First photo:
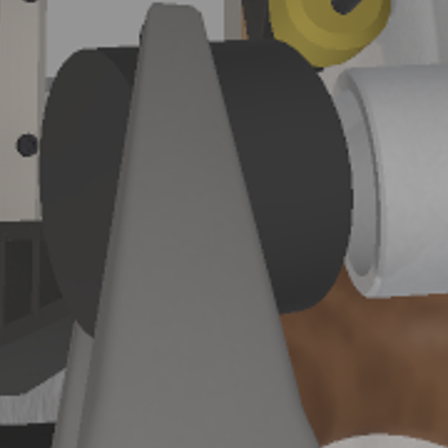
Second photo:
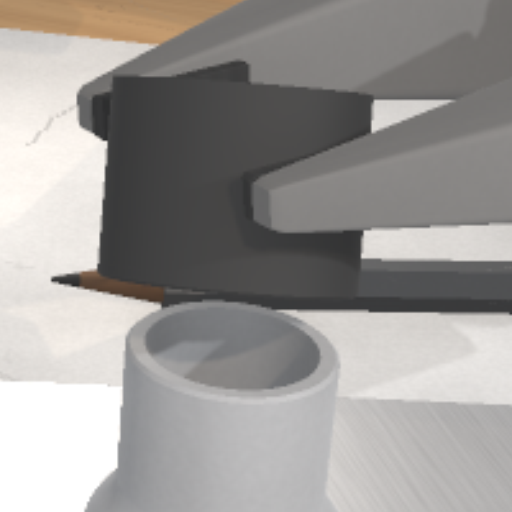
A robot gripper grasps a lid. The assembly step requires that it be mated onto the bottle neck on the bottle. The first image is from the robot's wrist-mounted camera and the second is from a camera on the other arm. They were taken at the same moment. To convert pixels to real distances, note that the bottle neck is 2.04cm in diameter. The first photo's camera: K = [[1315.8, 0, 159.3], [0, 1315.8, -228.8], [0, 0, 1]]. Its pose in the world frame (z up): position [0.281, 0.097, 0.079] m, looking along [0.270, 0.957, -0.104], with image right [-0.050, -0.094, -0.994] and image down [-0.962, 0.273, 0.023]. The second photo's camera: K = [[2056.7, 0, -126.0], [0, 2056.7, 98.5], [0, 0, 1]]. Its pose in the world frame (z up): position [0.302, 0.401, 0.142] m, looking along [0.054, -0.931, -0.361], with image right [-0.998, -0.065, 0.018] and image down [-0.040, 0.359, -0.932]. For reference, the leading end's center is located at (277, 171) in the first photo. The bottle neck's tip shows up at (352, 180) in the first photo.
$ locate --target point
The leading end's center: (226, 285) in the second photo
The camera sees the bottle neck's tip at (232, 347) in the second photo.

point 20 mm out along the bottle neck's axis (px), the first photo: (138, 192)
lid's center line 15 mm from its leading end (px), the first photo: (133, 187)
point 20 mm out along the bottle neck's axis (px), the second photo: (249, 155)
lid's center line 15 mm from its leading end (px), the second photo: (238, 127)
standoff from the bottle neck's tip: 6.9 mm
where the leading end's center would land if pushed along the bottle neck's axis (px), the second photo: (220, 349)
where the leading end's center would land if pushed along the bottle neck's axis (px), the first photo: (349, 167)
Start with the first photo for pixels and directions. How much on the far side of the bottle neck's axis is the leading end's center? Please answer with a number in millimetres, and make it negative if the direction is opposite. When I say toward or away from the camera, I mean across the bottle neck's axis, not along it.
+0.6
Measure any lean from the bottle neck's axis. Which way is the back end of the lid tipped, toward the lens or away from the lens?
Toward the lens
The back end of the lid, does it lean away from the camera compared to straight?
No
